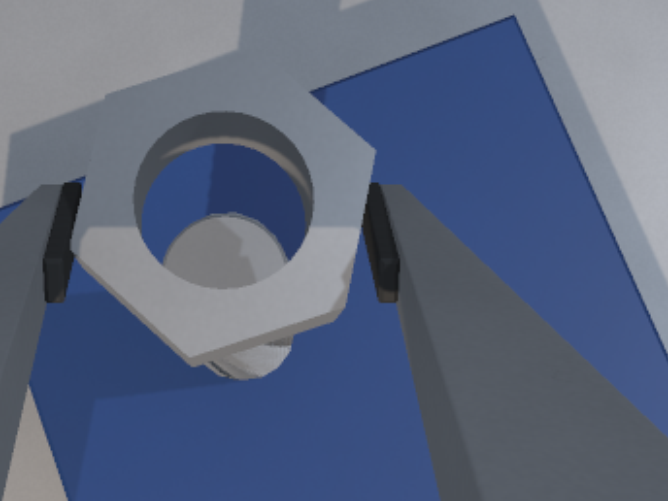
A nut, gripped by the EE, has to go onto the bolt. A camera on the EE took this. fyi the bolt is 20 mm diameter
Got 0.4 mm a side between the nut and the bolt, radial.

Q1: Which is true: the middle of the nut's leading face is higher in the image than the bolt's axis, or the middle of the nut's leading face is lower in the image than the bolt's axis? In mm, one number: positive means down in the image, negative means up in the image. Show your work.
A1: Lower end at (223, 223), bolt at (224, 276)
Gap along the axis ≈ 32.8 mm
Pushed straight on, it lands at (236, 267)
Its miss has a component of 9.4 px up in the image
Scale that way ≈ 6.67 px/mm
Offset = 9.4 / 6.67 = 1.4 mm
Final answer: -1.4
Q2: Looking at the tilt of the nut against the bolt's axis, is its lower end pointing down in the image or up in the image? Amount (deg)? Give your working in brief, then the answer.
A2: Lower end at (223, 223)
10 mm back along its center line: (223, 209)
If it were straight, that would be at (218, 206)
The difference has a component of 2.8 px down in the image
At about 8.19 px/mm, that's 2.8 / 8.19 = 0.3 mm
Its back end leans asin(0.3 / 10) = 2° that way, so its lower end points up in the image
Final answer: Up, 2°
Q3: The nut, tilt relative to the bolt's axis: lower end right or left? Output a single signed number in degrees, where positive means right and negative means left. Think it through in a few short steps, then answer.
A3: Lower end at (223, 223)
10 mm back along its center line: (223, 209)
If it were straight, that would be at (218, 206)
The difference has a component of 4.9 px right
At about 8.36 px/mm, that's 4.9 / 8.36 = 0.6 mm
Its back end leans asin(0.6 / 10) = 3° that way, so its lower end points left
Final answer: -3
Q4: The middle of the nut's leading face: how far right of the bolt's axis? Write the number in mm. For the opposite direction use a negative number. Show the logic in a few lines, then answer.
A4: Lower end at (223, 223), bolt at (224, 276)
Gap along the axis ≈ 32.8 mm
Pushed straight on, it lands at (236, 267)
Its miss has a component of 11.5 px right
Scale that way ≈ 6.74 px/mm
Offset = 11.5 / 6.74 = 1.7 mm
Final answer: 1.7
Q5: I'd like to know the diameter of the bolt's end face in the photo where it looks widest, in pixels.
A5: 122 px
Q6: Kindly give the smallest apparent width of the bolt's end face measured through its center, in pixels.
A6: 120 px
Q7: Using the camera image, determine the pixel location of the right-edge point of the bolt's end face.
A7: (285, 276)
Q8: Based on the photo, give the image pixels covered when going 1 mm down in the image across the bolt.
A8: 6.7
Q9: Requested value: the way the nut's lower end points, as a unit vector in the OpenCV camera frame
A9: [0.00, 0.20, 0.98]
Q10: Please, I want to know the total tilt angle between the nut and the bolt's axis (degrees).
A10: 4°
